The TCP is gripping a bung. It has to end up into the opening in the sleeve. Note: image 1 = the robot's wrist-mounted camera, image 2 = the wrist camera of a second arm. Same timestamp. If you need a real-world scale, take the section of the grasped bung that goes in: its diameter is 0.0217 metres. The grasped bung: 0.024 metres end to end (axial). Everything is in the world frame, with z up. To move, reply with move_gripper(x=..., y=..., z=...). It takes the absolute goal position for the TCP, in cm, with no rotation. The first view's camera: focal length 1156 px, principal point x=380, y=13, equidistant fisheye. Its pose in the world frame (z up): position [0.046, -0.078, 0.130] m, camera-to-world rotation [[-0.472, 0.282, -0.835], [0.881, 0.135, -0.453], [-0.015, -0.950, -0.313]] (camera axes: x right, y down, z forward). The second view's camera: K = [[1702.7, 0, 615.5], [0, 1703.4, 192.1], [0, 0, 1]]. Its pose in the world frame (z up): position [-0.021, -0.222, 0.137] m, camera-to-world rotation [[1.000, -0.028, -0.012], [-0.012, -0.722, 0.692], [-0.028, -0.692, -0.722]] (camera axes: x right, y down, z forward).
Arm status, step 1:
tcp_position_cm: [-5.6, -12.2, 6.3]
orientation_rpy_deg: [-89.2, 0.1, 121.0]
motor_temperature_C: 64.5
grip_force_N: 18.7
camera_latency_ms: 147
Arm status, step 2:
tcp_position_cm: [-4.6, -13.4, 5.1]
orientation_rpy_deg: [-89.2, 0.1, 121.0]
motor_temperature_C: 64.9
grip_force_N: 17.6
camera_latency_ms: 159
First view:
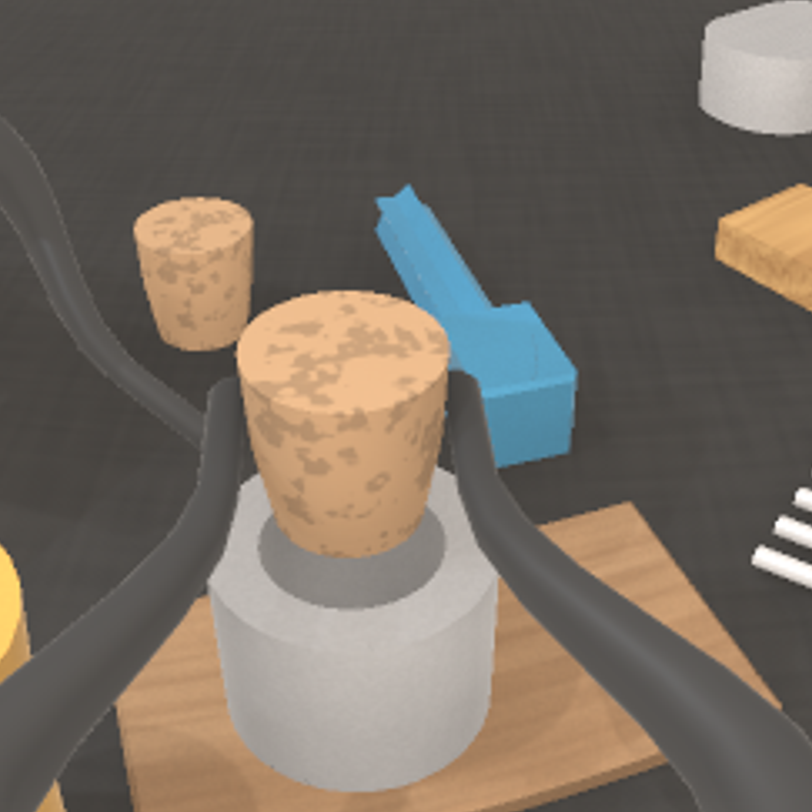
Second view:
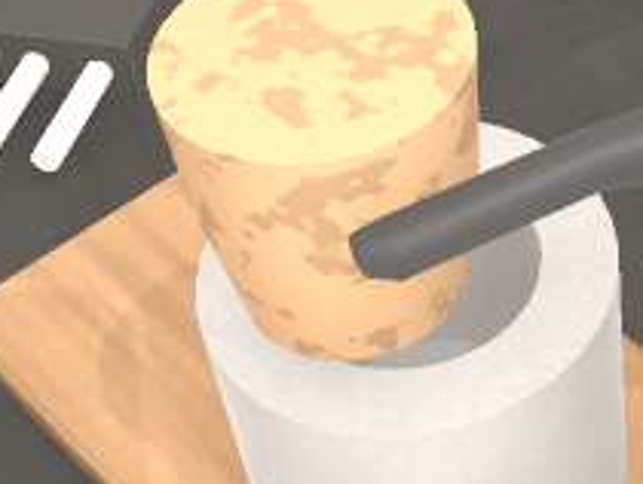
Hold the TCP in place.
move_gripper(x=-4.6, y=-13.4, z=5.1)

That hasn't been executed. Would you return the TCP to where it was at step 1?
move_gripper(x=-5.6, y=-12.2, z=6.3)
